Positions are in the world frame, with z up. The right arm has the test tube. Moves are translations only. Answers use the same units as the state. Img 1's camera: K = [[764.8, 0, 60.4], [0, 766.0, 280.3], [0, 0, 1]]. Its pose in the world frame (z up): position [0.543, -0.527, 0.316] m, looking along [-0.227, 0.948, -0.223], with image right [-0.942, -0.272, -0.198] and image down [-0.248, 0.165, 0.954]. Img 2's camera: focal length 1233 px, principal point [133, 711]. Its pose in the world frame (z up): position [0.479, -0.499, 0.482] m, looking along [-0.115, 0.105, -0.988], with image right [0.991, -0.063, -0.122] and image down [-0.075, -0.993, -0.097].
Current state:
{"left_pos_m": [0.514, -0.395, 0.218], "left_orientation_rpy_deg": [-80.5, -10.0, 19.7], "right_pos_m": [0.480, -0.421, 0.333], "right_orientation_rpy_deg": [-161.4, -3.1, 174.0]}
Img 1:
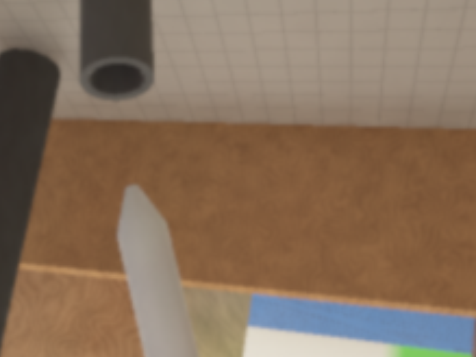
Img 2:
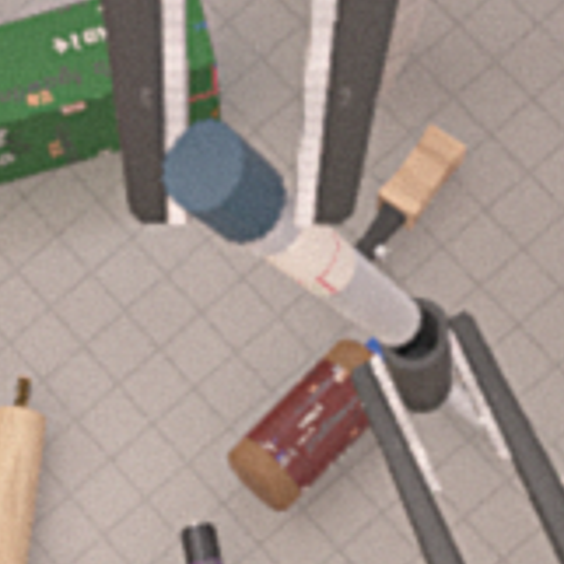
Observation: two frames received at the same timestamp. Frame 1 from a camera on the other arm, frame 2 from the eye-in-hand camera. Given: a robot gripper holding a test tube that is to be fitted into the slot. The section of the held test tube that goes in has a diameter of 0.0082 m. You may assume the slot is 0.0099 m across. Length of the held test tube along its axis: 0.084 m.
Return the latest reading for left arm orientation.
[-80.5, -10.0, 19.7]
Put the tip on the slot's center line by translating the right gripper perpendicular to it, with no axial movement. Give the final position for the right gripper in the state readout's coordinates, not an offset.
[0.481, -0.416, 0.334]
